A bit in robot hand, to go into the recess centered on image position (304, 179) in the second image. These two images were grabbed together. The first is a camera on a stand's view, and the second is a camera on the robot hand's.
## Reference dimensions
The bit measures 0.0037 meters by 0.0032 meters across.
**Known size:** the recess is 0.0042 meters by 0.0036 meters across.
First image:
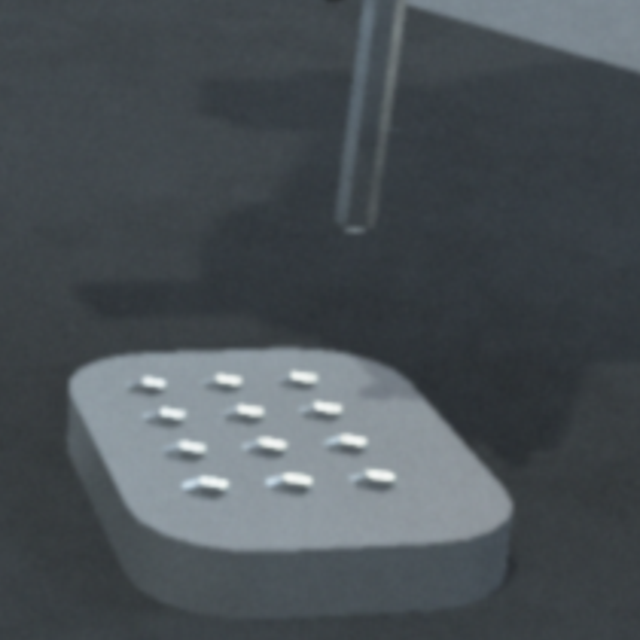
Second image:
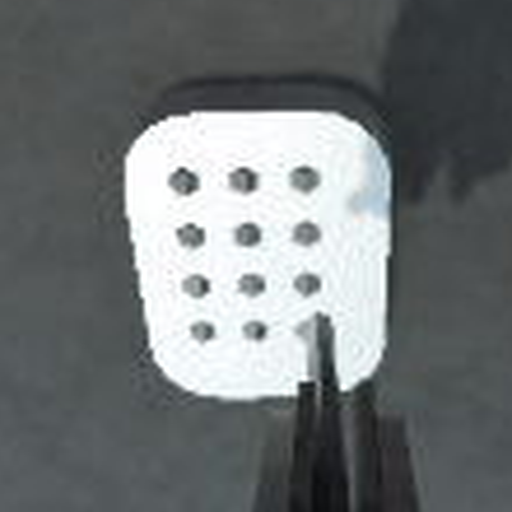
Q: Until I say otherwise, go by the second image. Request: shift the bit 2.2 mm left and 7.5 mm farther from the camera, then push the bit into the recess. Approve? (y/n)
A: No. That move goes the wrong way. Tilt the bit's rear end 3 deg left, pivoting on its leading end. Roll it 16 deg clockwise, as seen from its rear end. Shift the bit 2.2 mm left and 7.5 mm closer to the camera. Then slide it straight in.

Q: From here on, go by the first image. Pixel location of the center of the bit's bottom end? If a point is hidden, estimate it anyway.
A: (354, 226)

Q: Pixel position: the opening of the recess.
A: (299, 382)

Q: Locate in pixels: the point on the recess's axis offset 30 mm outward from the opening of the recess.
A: (320, 86)

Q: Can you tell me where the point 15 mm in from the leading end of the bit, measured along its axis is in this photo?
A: (375, 69)

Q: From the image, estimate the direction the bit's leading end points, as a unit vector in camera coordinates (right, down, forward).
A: [-0.08, 0.94, 0.32]

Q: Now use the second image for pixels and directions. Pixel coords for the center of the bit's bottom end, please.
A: (319, 322)

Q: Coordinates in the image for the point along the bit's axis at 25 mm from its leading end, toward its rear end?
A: (331, 473)

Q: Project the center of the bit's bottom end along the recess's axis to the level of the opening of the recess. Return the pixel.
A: (320, 229)

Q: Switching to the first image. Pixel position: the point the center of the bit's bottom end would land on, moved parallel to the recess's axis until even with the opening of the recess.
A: (340, 409)
